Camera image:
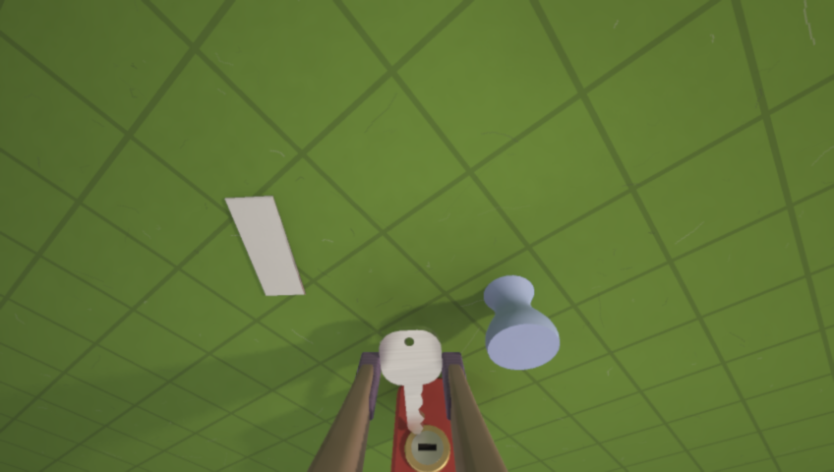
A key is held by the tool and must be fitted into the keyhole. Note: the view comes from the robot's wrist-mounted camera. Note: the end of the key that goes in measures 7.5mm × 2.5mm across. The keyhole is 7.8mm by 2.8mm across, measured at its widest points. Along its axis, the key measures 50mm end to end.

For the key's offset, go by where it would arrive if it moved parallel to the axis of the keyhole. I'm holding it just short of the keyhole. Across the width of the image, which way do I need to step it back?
To the right.

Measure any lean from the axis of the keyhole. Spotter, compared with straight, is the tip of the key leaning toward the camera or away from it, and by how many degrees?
Toward the camera, 19°

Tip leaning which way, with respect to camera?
Toward the camera.

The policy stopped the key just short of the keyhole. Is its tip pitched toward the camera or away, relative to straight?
Its tip is pitched toward the camera.

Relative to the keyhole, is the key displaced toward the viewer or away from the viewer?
Away from the viewer

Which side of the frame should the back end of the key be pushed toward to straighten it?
Right
